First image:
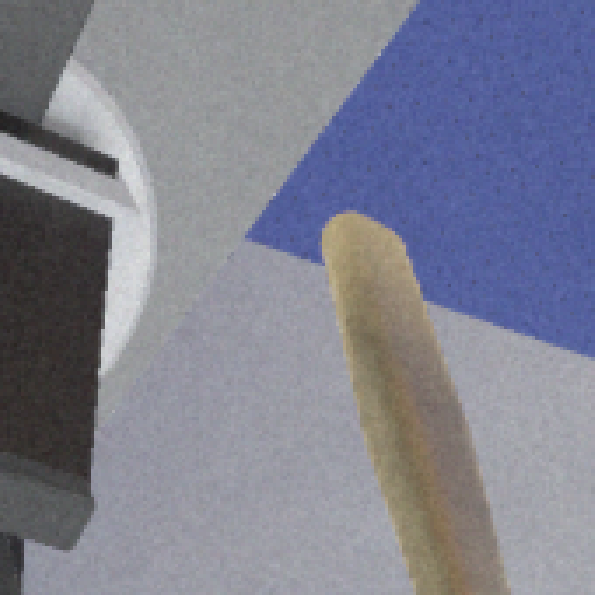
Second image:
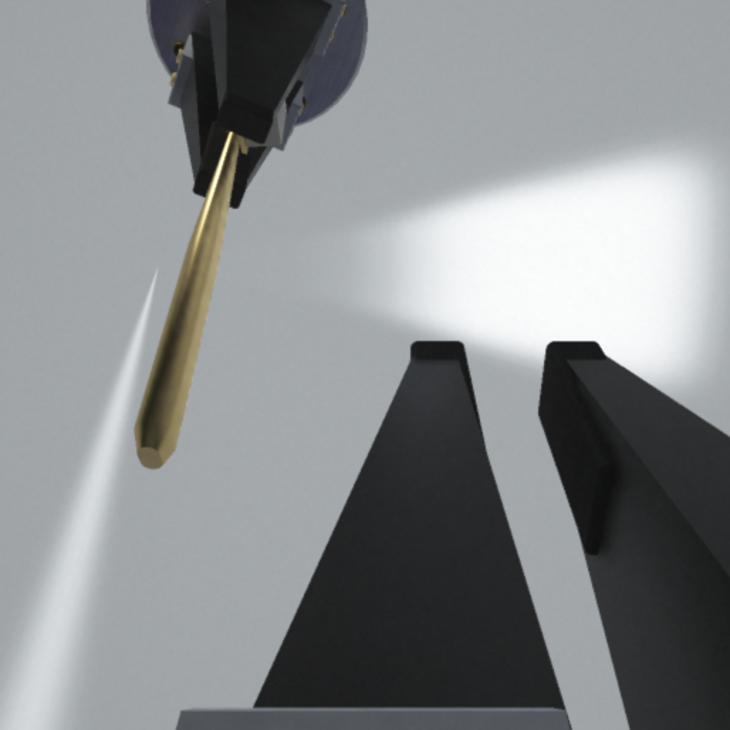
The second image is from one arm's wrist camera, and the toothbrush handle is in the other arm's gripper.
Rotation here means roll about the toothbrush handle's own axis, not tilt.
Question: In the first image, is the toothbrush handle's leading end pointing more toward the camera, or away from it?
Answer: away
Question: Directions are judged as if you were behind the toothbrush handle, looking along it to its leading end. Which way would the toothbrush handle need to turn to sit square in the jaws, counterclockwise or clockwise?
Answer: counterclockwise
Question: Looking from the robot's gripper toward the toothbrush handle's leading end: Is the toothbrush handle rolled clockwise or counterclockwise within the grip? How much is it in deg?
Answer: clockwise, 28 deg
